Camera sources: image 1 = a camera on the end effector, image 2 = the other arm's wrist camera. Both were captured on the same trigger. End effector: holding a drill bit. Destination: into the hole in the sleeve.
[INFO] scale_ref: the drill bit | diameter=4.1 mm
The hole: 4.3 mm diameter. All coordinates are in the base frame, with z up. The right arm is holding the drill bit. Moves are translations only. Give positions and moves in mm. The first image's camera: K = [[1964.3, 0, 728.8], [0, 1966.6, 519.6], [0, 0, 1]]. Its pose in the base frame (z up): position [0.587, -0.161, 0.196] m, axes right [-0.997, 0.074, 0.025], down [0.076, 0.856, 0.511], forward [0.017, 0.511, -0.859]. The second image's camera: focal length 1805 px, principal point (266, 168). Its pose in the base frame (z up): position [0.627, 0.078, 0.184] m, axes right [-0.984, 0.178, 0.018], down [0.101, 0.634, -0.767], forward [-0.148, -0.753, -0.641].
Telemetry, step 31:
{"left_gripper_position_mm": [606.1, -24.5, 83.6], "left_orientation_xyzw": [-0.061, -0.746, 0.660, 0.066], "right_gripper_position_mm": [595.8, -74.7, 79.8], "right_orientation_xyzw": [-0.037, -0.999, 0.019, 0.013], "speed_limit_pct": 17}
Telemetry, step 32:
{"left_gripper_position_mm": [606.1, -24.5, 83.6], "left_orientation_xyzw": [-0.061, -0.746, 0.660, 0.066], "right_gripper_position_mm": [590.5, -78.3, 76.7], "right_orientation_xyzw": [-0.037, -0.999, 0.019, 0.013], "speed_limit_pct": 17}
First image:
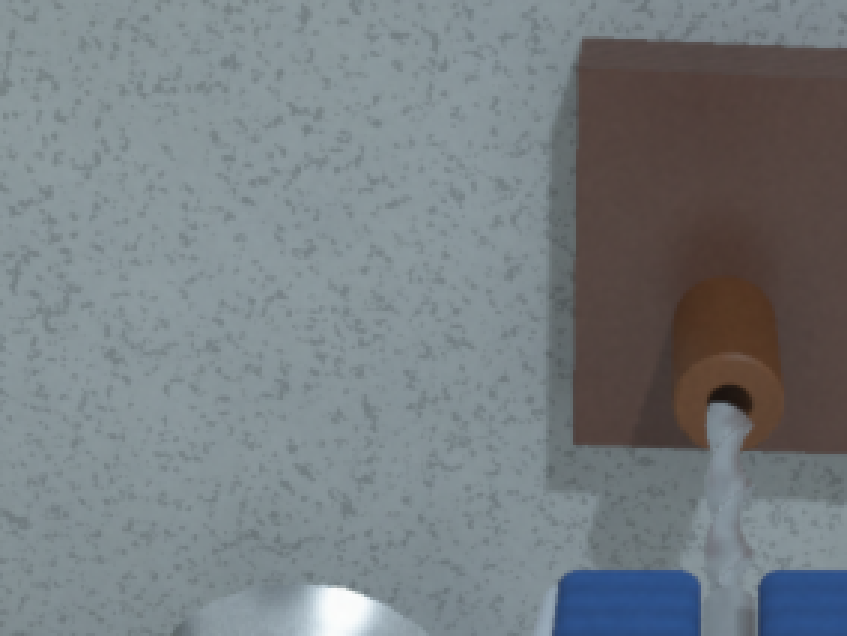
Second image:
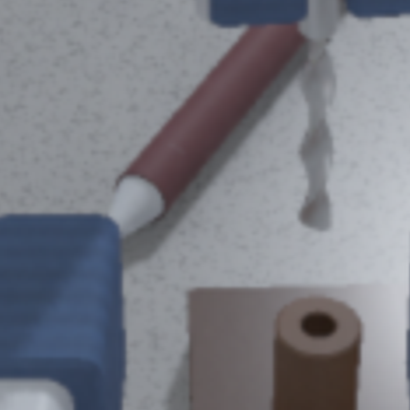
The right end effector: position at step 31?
[595.8, -74.7, 79.8]
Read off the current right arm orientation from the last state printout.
[-0.037, -0.999, 0.019, 0.013]
